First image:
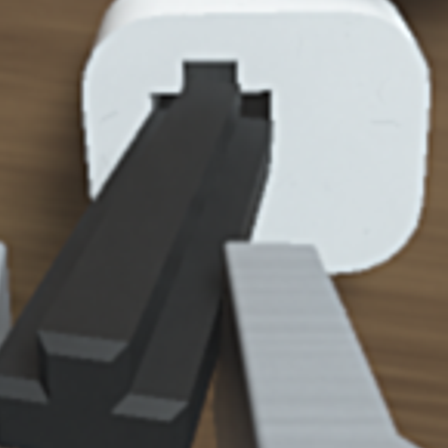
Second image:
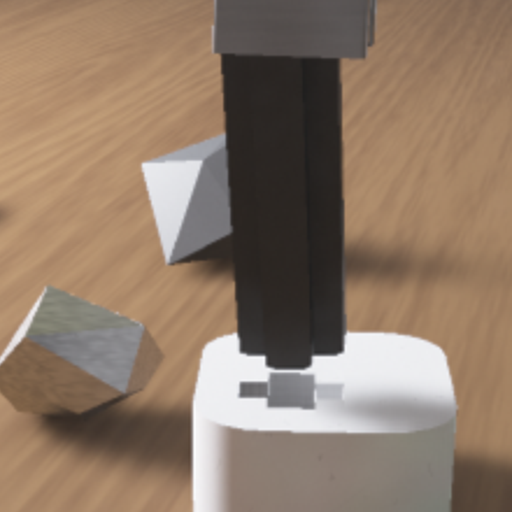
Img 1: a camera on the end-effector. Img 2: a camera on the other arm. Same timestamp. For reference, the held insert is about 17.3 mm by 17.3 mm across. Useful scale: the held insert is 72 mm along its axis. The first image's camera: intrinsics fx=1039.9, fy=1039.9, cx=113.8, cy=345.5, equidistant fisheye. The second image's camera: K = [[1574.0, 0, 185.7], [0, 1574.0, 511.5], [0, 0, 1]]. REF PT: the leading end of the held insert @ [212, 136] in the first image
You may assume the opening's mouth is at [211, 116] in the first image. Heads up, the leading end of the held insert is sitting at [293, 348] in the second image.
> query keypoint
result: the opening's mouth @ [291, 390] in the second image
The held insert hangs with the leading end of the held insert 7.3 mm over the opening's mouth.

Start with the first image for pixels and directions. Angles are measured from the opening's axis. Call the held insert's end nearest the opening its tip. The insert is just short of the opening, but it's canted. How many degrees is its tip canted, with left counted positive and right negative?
-8.8°

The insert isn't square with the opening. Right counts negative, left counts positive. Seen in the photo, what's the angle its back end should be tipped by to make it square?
-8.8°

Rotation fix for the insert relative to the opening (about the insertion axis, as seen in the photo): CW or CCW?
CCW

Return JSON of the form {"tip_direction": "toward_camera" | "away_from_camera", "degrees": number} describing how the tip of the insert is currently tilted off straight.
{"tip_direction": "away_from_camera", "degrees": 3.1}

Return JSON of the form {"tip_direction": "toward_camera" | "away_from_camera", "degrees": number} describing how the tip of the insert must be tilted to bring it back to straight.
{"tip_direction": "toward_camera", "degrees": 3.1}
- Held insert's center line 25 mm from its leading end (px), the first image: [181, 206]
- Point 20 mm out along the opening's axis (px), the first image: [212, 173]
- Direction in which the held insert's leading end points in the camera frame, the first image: [0.23, -0.51, 0.83]
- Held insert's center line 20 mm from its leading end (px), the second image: [288, 236]
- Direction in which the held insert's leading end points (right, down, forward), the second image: [0.07, 0.84, 0.54]
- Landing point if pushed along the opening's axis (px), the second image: [292, 390]
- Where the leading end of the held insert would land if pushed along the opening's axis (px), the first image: [212, 117]
